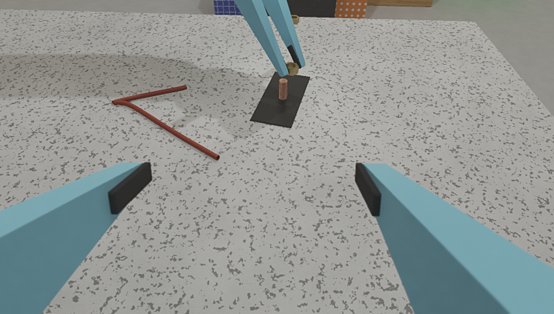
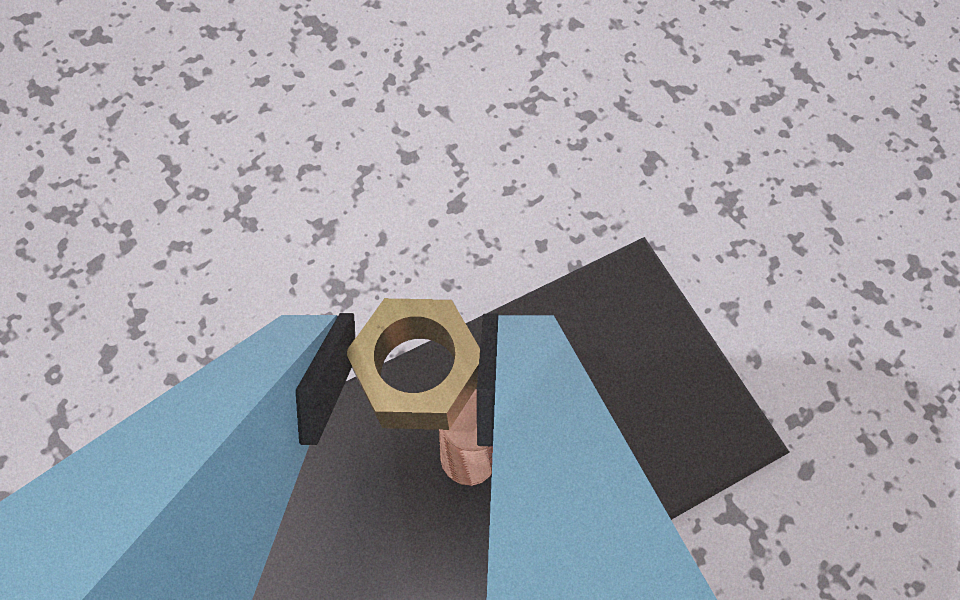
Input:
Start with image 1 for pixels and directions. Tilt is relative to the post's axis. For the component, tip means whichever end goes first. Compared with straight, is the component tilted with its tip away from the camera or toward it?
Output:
It's tilted with its tip toward the camera.
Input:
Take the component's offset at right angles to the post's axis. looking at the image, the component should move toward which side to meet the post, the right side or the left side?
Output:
the left side
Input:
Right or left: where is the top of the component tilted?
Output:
right
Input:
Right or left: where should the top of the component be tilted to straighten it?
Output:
left
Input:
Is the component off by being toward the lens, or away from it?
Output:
Away from the lens, 3 mm.
